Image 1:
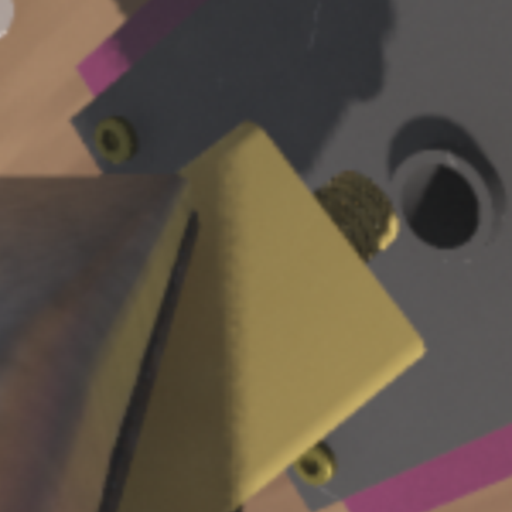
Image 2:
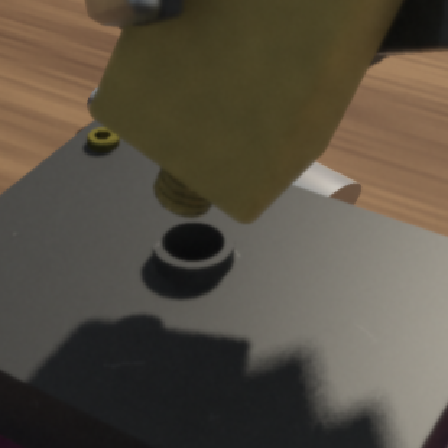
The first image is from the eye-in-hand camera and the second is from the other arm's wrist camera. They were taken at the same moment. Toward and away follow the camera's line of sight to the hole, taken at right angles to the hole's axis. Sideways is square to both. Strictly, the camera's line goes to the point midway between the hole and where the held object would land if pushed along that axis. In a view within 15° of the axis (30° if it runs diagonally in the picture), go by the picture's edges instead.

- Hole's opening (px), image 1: [439, 206]
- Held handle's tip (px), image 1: [366, 206]
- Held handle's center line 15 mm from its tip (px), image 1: [247, 300]
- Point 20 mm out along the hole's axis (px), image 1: [327, 277]
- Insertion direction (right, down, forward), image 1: [0.45, -0.28, 0.85]
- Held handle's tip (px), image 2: [181, 197]
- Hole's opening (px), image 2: [193, 241]
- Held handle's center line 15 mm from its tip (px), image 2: [226, 101]
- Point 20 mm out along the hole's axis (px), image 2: [193, 110]
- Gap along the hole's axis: 10 mm
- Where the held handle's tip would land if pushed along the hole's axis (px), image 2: [181, 256]
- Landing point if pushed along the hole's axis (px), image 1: [417, 177]
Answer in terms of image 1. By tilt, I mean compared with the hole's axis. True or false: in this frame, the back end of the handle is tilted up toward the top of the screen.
False
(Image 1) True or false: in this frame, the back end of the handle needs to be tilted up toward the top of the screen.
True
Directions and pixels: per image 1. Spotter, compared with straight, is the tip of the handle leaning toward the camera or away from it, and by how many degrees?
Toward the camera, 20°
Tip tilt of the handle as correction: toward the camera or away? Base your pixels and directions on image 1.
As correction, the tip should be tilted 20° away from the camera.
